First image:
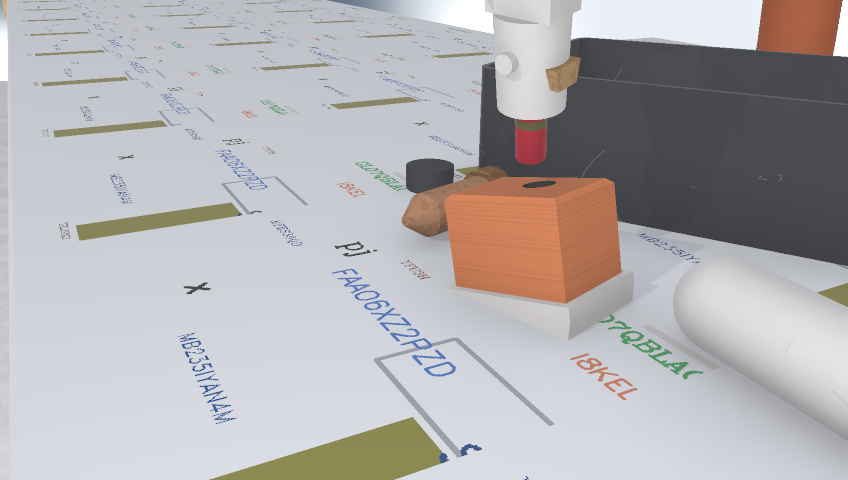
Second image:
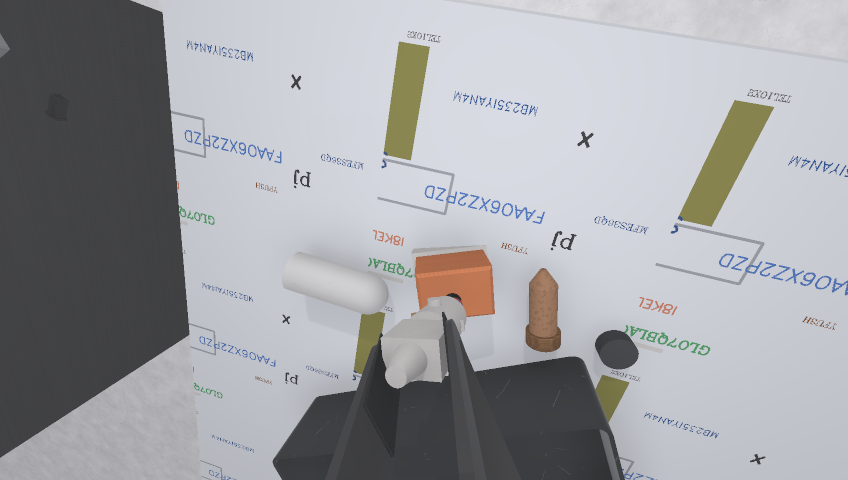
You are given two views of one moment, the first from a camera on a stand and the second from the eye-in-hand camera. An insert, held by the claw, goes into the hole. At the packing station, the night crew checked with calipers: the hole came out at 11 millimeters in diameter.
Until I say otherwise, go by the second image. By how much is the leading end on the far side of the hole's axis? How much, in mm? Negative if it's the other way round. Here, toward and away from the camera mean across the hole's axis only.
-2
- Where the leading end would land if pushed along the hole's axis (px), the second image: (453, 298)
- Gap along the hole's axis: 9 mm
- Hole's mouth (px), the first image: (539, 184)
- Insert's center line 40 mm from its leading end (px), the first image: (532, 36)
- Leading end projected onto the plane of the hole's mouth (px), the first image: (533, 185)
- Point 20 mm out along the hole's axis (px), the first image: (532, 123)
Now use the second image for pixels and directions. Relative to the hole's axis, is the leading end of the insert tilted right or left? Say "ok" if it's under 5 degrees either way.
Right
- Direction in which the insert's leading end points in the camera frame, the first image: [0.07, 0.81, 0.58]
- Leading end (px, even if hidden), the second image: (454, 305)
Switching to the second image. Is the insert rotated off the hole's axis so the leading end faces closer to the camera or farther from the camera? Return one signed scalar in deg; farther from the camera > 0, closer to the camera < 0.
14
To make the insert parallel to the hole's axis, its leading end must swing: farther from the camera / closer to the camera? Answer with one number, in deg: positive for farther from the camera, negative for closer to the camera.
-14
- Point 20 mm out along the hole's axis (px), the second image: (455, 318)
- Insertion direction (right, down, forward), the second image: [-0.01, -0.29, 0.96]
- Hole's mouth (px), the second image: (452, 301)
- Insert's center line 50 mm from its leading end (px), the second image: (426, 339)
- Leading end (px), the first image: (530, 157)
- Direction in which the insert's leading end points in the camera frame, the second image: [0.31, -0.10, 0.94]
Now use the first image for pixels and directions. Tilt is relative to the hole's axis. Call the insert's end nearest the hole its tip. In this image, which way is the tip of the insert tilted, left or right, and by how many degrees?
Left, 6 degrees
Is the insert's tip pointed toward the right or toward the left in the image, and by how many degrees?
Toward the left, 6°
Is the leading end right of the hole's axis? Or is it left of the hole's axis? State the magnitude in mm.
Left, 2 mm
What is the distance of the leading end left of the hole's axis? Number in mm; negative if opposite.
2
